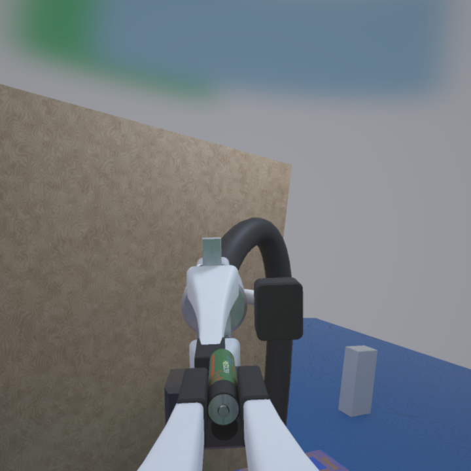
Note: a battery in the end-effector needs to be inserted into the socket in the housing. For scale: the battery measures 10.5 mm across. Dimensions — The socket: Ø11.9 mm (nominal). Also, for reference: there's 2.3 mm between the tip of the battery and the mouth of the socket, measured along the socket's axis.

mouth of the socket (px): [224, 426]
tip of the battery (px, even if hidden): [222, 360]
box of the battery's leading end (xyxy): [210, 349, 233, 372]
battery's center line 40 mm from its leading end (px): [223, 403]
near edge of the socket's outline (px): [224, 413]
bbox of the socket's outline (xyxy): [210, 413, 238, 440]
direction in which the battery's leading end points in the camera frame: [-0.05, -0.01, 1.00]
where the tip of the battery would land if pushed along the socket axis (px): [222, 358]
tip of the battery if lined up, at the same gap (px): [224, 429]
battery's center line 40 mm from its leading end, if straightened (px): [223, 403]

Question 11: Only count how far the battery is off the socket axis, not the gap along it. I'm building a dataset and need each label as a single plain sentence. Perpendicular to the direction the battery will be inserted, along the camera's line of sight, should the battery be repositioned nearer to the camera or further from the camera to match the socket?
It should be repositioned further from the camera.
